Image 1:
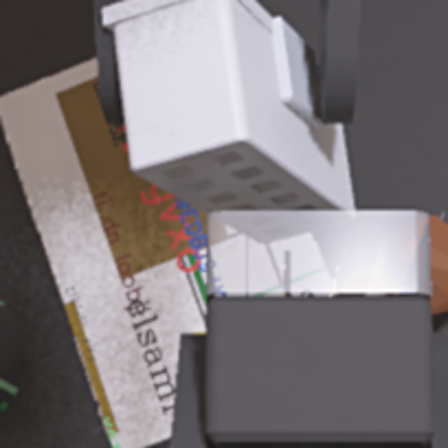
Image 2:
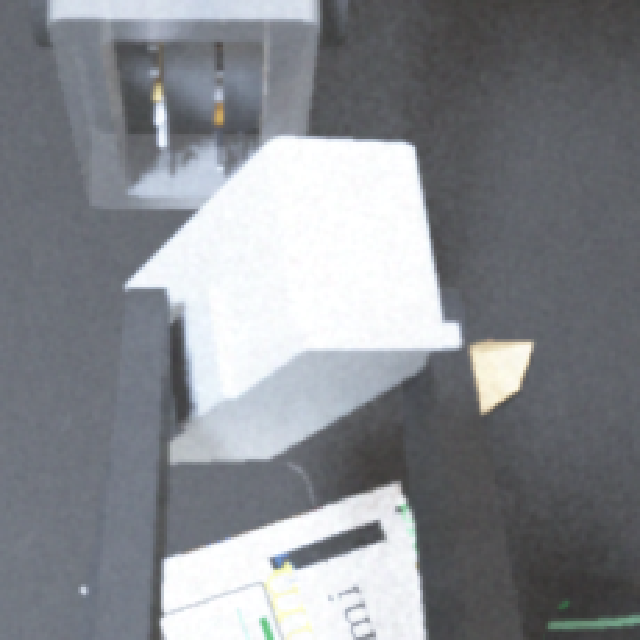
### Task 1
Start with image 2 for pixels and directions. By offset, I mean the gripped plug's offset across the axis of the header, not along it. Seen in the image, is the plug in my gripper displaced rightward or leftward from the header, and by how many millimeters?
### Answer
Rightward, 7 mm

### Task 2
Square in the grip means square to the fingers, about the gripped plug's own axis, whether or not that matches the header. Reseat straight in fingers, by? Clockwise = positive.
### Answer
-22.6°

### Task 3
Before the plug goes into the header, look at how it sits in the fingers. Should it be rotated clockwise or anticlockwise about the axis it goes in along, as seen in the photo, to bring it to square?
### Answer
It should be rotated anticlockwise.

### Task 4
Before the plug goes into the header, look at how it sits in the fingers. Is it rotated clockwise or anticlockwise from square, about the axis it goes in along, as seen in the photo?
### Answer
It's rotated clockwise from square.

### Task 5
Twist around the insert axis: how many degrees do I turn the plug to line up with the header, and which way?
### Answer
22.7°, counterclockwise

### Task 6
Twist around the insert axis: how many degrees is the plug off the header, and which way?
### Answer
22.7°, clockwise

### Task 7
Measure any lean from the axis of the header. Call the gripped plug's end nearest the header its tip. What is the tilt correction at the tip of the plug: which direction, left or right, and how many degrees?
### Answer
Right, 7.6°

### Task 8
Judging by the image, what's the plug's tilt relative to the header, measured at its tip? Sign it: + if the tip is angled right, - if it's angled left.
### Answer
-7.6°
